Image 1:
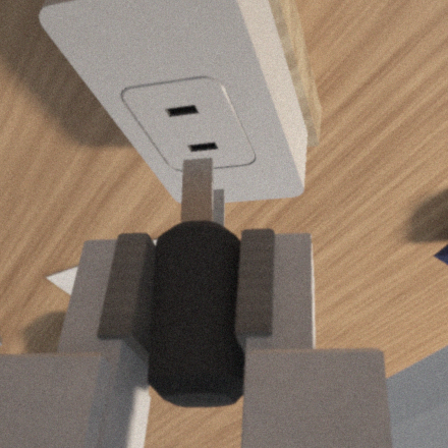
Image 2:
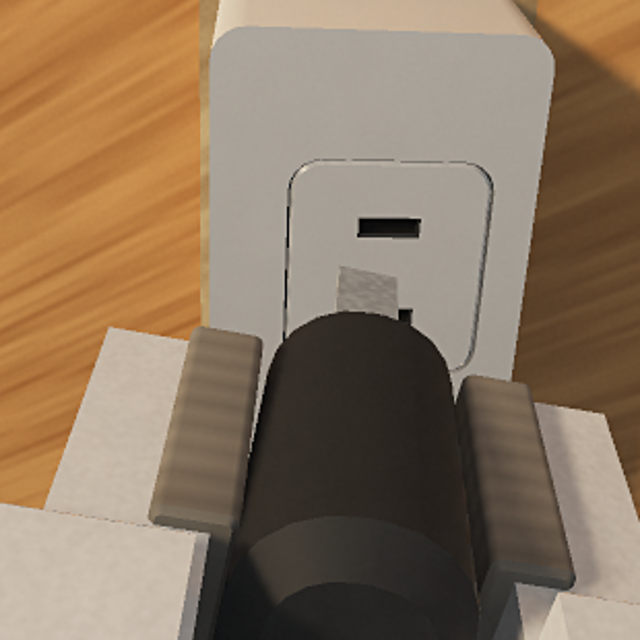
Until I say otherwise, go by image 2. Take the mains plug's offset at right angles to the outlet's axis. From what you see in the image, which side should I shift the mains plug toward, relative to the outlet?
The right
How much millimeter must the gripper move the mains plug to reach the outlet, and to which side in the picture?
5 mm to the right
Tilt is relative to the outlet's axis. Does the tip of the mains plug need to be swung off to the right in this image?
No.
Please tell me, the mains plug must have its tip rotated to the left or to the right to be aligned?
To the left.
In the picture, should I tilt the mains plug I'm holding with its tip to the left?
Yes
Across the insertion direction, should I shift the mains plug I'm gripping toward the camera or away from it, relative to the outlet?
I should shift it away from the camera.
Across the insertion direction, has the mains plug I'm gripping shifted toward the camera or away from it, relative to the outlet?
It has shifted toward the camera.
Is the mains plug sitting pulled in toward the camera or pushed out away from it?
Pulled in toward the camera, 2 mm.
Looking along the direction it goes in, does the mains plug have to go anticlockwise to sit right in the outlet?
Yes
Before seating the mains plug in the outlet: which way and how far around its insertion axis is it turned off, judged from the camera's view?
clockwise 9°
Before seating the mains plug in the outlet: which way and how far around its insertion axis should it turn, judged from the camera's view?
counterclockwise 9°
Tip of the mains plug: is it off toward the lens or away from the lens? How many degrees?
Away from the lens, 6°
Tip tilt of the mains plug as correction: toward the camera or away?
As correction, the tip should be tilted 6° toward the camera.
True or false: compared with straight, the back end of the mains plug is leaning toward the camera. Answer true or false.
true
